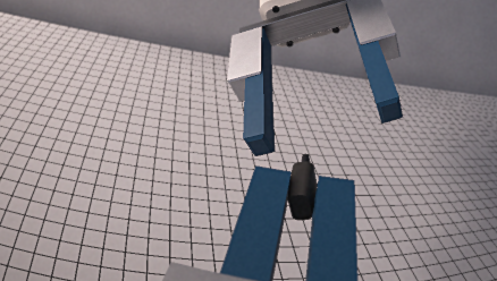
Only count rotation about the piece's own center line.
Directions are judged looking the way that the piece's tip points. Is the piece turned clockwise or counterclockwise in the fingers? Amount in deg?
counterclockwise, 15°
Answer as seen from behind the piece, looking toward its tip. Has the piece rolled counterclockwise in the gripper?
yes
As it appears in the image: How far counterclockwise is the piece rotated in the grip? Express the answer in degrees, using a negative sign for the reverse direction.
15
